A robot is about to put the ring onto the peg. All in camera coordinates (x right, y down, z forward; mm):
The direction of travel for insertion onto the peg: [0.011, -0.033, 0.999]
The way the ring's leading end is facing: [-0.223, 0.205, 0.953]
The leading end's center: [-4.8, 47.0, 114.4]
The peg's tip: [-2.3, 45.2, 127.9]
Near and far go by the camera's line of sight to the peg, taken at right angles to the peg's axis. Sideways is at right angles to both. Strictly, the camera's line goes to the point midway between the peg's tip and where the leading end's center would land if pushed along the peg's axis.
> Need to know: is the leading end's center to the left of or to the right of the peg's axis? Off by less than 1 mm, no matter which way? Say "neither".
left
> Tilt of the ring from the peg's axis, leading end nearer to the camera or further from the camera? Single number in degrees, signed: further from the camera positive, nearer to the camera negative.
+15
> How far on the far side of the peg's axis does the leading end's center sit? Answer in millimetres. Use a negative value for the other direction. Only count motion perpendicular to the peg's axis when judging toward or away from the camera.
+1.6
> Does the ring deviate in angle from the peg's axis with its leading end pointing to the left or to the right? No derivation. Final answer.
left
